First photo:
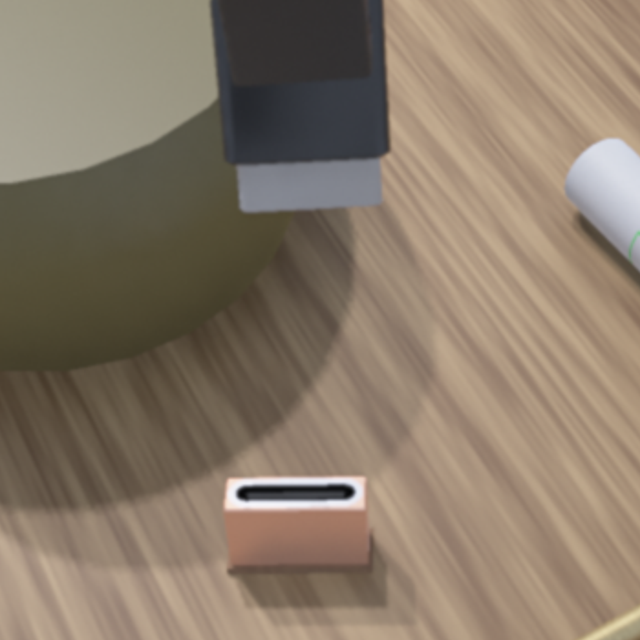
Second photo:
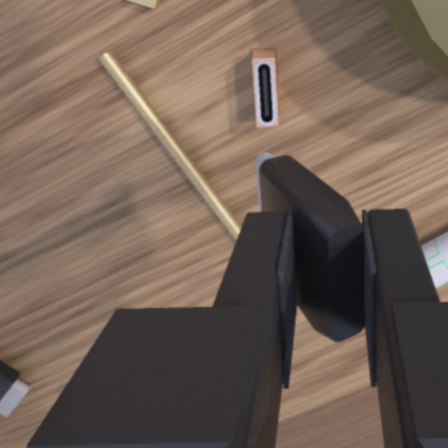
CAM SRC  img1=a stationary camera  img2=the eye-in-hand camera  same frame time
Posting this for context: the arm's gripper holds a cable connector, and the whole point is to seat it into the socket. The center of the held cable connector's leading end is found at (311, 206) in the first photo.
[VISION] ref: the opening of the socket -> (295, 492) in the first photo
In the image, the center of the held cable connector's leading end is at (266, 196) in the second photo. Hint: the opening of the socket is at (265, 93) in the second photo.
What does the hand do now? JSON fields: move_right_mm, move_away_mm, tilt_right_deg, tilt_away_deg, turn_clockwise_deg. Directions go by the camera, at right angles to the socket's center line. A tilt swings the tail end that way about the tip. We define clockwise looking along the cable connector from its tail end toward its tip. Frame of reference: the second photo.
{"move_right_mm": -1.2, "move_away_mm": -7.3, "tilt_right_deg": -22, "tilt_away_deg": 4, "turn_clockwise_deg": 0}
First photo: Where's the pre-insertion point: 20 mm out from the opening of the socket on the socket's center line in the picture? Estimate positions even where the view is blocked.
(288, 420)
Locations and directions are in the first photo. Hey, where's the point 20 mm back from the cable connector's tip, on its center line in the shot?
(303, 85)
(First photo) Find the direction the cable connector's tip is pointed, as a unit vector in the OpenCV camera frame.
[0.06, 0.92, 0.39]
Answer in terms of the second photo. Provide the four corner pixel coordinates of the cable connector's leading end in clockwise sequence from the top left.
(254, 154), (271, 151), (277, 234), (261, 239)
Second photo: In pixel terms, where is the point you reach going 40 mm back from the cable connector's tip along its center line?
(347, 284)
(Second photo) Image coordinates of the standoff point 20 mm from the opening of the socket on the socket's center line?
(265, 109)
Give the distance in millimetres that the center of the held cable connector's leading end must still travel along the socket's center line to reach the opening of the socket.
69 mm
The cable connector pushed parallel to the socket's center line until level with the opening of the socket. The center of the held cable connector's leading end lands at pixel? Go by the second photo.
(268, 111)
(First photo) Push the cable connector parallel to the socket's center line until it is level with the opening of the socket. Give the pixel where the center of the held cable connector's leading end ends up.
(332, 490)
